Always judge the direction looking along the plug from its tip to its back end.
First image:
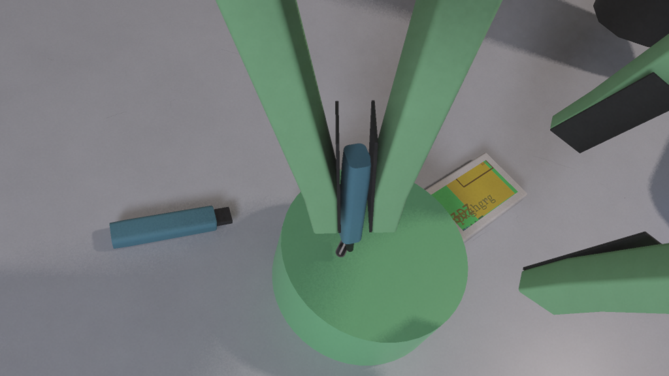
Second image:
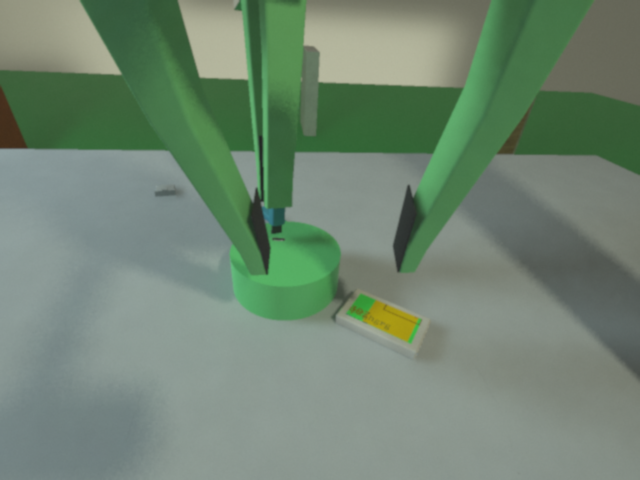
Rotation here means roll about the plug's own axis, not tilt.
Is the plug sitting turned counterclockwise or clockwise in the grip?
clockwise

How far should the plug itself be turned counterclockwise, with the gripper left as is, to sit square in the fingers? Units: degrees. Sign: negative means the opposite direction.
14
